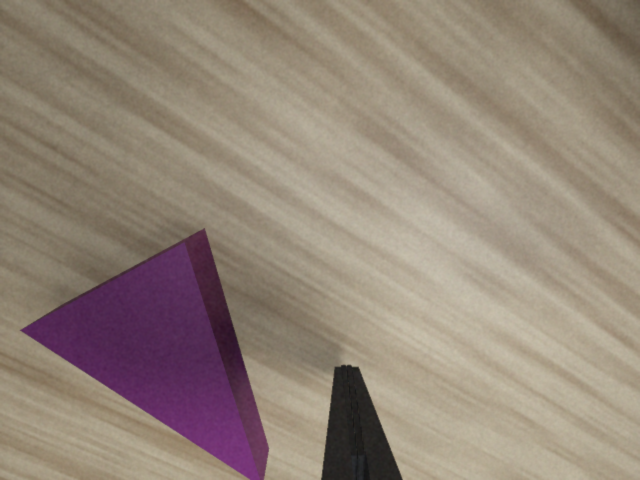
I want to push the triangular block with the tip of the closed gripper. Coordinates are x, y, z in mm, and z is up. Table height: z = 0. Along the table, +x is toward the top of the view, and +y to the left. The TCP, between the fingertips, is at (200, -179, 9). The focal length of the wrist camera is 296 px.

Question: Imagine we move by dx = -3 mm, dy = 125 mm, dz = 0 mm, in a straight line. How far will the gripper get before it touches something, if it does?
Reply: About 36 mm

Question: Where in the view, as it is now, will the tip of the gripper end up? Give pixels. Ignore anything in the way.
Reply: (32, 385)

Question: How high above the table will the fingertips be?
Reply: 9 mm
